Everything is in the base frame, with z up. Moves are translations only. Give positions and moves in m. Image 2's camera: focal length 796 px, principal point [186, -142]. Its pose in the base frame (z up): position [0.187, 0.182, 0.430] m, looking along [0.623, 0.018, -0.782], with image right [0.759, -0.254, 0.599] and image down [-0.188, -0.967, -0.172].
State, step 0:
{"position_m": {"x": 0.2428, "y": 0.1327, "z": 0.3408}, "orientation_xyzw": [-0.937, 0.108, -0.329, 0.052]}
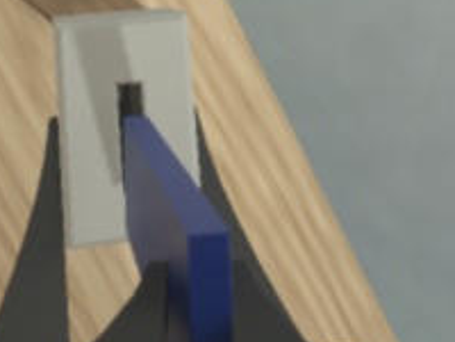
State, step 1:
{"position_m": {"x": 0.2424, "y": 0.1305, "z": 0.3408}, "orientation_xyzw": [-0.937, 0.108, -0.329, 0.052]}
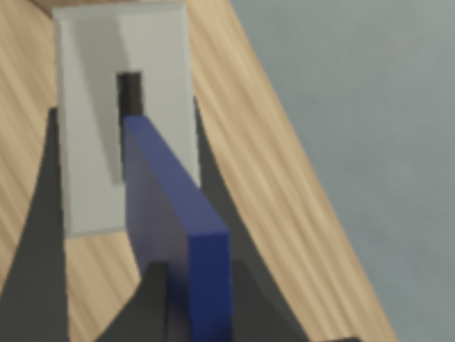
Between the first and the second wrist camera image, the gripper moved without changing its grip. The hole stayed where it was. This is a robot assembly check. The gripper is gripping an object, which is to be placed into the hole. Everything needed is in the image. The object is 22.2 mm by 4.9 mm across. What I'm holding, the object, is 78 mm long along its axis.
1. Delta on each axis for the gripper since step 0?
{"x": -0.0004, "y": -0.0022, "z": 0.0000}
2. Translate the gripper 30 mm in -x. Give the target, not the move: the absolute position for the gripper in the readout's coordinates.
{"x": 0.2124, "y": 0.1305, "z": 0.3408}
